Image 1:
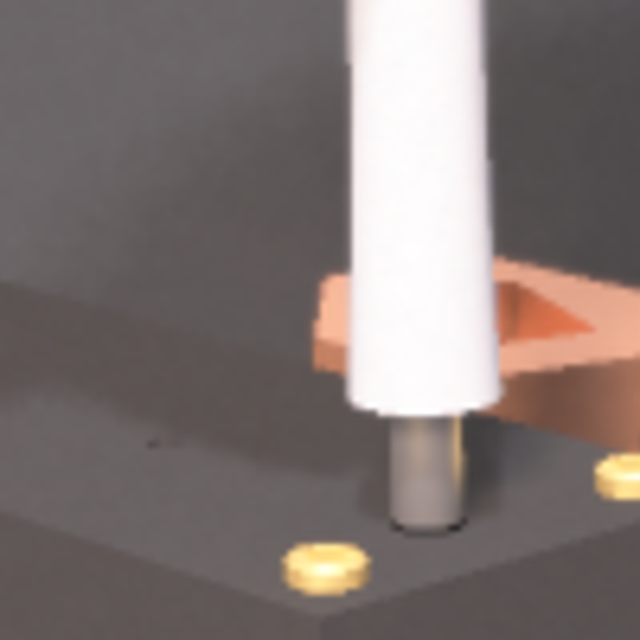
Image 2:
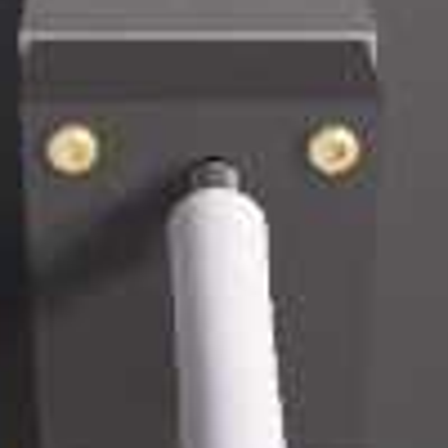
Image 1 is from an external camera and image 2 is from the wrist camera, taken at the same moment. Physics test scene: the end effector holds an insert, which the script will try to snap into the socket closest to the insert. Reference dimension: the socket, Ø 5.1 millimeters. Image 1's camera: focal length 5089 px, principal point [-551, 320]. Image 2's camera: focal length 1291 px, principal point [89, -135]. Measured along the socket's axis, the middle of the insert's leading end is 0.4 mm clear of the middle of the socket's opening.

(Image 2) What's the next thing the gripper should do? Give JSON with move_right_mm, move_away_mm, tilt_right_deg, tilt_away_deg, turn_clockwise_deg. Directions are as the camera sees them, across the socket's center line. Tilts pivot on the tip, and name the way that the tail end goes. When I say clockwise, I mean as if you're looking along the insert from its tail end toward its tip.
{"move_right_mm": 0.0, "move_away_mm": 0.0, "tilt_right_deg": 0, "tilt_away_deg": 0, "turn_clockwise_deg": 0}
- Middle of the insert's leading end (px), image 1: [427, 518]
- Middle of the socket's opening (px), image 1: [427, 523]
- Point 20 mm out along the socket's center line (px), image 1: [422, 235]
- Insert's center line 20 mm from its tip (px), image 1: [420, 229]
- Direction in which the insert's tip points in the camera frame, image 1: [0.07, 0.96, 0.25]
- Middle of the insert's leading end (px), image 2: [213, 177]
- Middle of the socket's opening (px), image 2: [212, 175]
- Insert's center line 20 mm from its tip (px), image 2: [222, 305]
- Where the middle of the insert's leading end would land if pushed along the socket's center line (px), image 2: [213, 175]
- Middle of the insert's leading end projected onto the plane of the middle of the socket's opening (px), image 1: [427, 523]
